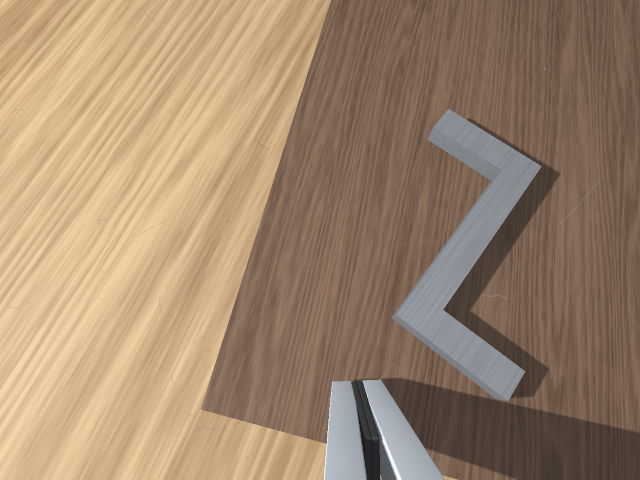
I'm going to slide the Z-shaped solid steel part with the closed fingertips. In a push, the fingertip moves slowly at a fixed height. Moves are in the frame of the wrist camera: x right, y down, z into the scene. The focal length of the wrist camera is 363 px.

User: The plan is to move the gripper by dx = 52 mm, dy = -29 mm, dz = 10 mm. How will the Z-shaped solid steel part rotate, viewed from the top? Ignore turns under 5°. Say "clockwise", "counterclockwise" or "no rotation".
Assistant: counterclockwise

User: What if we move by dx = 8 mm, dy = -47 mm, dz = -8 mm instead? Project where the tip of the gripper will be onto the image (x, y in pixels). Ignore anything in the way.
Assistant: (377, 297)

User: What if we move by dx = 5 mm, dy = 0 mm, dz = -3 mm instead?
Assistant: (370, 402)
